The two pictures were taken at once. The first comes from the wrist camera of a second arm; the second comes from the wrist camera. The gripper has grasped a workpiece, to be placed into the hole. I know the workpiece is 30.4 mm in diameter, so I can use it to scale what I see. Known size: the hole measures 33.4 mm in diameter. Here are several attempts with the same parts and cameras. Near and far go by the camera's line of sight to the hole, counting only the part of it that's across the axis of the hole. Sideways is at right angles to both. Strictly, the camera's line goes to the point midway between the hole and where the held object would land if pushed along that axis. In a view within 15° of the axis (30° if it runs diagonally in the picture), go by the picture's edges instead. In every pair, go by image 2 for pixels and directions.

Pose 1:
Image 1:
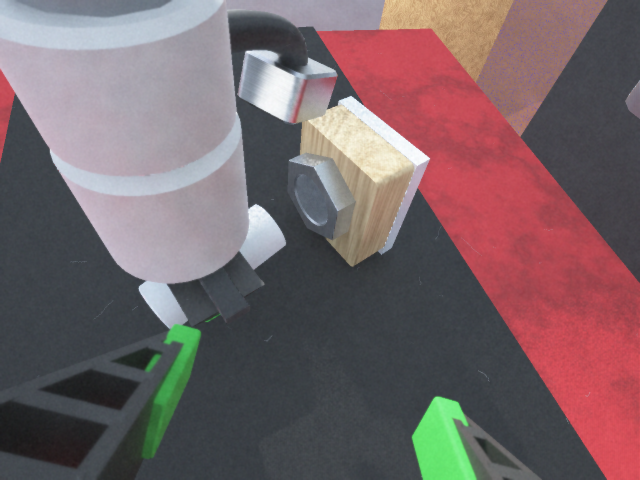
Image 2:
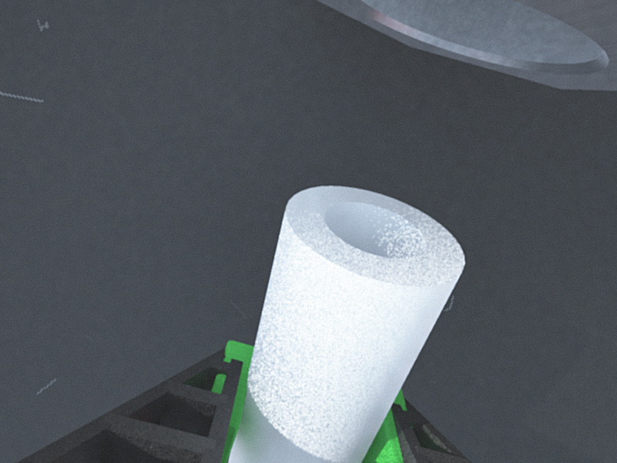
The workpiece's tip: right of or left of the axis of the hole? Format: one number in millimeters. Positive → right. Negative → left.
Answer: 0
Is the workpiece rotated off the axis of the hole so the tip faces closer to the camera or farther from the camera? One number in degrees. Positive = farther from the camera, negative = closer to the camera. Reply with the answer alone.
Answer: -10
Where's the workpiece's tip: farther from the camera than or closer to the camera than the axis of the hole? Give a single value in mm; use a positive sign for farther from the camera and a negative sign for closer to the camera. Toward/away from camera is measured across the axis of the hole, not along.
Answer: 3
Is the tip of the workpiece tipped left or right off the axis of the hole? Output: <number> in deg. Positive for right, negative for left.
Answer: -2
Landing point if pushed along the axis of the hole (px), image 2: (455, 34)

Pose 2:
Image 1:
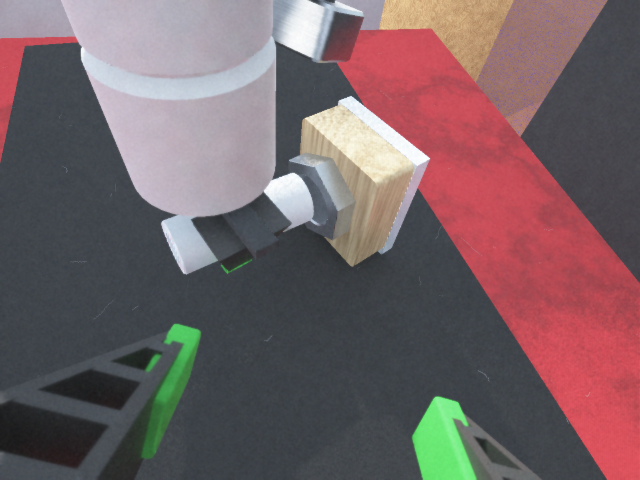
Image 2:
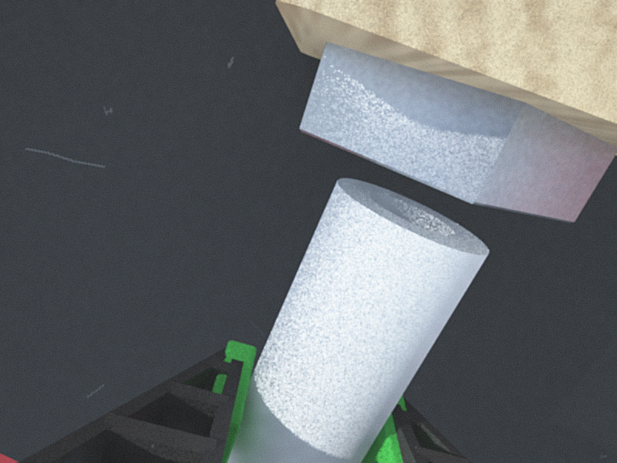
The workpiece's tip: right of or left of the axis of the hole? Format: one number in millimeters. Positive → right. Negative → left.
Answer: 2
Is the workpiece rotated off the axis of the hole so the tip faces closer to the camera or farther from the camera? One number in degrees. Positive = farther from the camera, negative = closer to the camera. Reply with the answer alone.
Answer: 2
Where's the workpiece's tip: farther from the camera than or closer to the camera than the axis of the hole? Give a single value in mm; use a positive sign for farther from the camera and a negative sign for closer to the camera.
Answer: -7
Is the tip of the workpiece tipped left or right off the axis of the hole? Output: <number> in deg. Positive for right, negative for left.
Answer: 3
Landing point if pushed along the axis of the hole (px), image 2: (430, 170)

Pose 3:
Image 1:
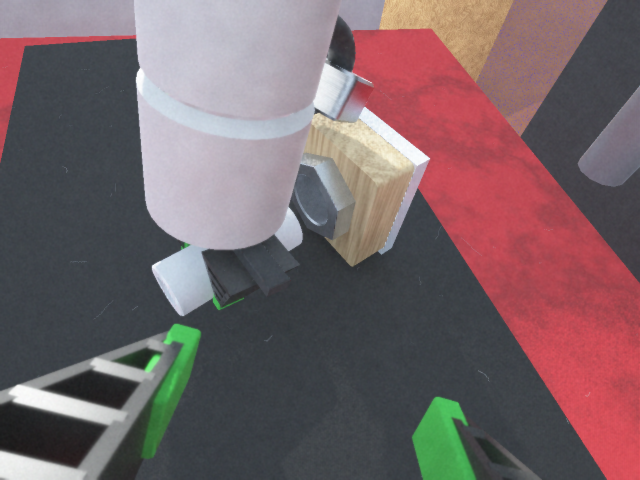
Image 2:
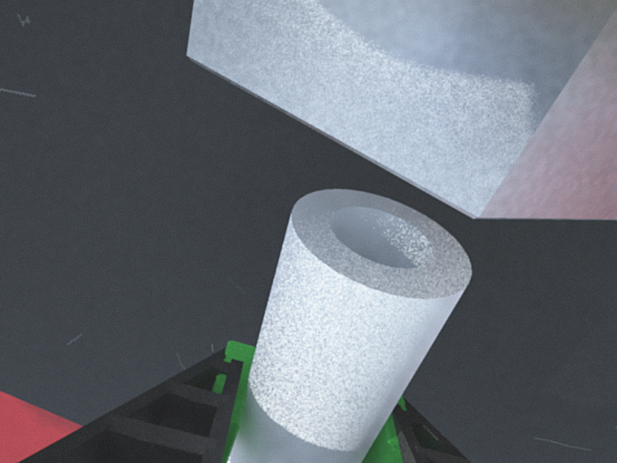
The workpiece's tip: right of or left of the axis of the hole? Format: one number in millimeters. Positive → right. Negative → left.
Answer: 4
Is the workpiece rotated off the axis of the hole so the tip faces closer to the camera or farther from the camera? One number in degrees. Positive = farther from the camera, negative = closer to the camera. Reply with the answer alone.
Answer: 0
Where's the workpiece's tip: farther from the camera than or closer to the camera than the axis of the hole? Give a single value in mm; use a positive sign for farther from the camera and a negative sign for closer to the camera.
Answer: 4
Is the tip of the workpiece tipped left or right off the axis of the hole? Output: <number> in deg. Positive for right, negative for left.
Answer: -4
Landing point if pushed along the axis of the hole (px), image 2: (443, 112)

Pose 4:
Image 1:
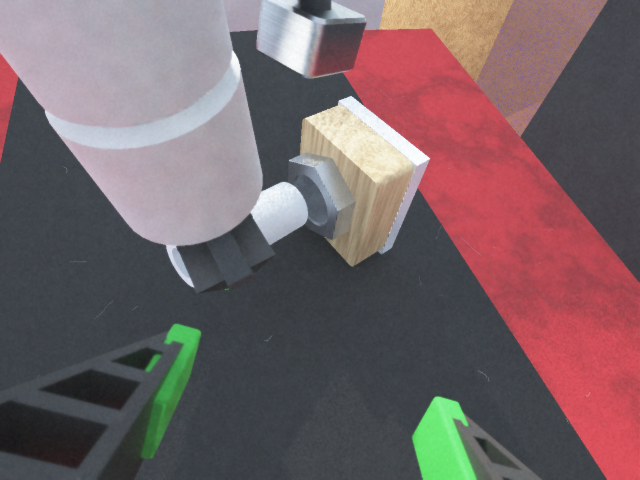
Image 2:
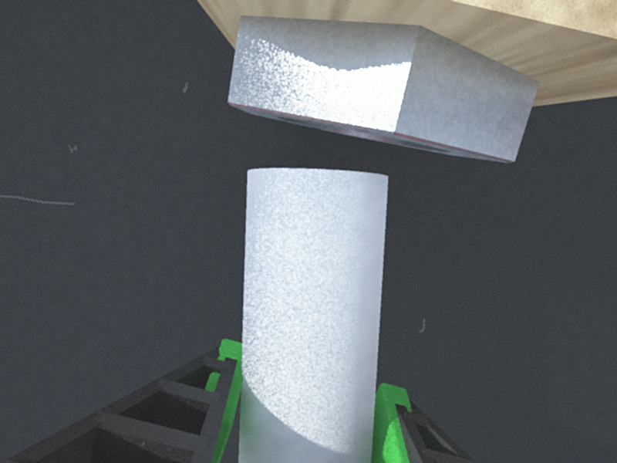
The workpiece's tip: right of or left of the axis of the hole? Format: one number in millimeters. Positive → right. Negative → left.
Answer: -7
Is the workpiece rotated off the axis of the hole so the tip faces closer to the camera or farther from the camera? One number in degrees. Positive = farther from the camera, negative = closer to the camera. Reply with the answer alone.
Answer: 8
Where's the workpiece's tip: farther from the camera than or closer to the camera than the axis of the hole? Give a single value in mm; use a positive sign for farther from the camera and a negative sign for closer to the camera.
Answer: 4
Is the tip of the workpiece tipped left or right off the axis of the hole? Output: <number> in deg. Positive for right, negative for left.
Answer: -9
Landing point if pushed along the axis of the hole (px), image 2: (327, 128)

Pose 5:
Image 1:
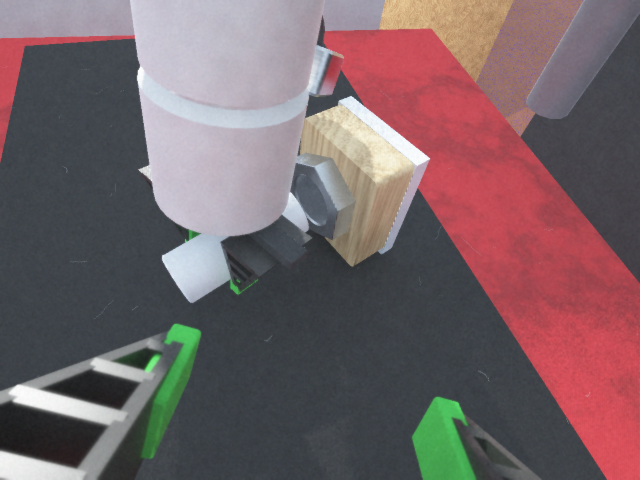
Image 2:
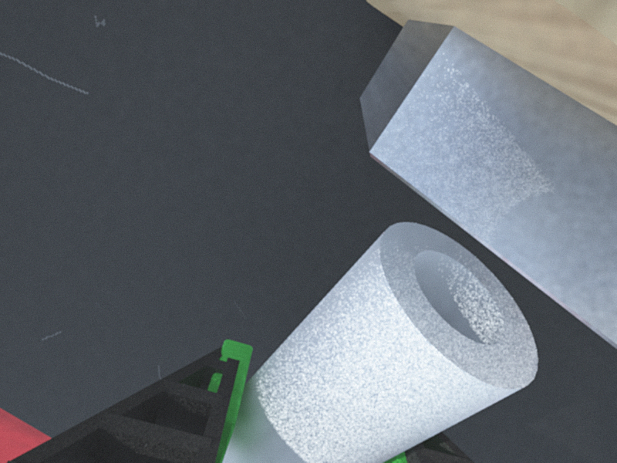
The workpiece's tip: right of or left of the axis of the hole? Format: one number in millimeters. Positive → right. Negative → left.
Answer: 4
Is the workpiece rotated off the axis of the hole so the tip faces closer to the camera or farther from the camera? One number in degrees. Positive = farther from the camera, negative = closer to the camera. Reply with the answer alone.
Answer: -7
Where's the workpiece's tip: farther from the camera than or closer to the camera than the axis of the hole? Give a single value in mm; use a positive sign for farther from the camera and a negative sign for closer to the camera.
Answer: -1
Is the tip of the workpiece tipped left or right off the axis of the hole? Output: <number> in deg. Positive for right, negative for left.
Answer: 5
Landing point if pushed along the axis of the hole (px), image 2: (526, 226)
